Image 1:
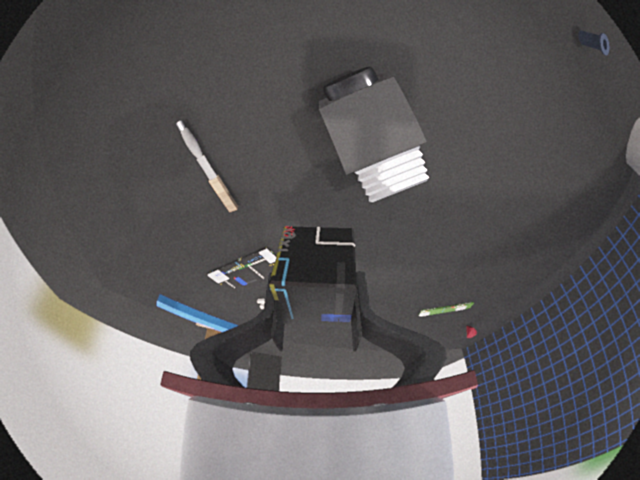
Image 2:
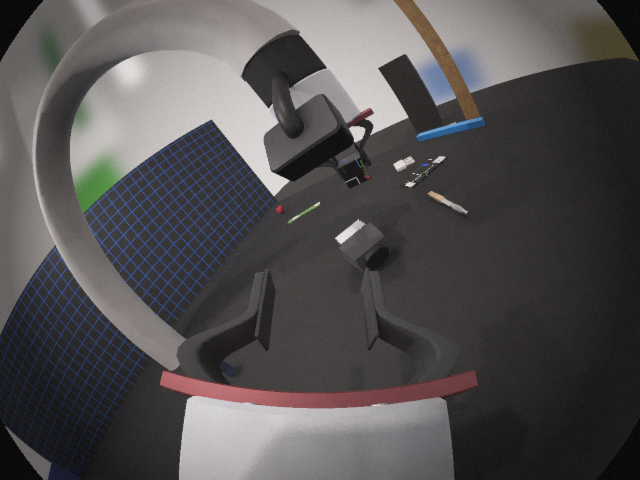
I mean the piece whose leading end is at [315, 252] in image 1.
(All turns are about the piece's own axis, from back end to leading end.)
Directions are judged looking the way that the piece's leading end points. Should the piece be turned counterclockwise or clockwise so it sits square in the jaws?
clockwise

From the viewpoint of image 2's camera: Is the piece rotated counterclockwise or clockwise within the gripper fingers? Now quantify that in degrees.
clockwise, 4°

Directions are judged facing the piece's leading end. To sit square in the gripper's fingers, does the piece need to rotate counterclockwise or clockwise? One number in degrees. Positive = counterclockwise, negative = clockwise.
4
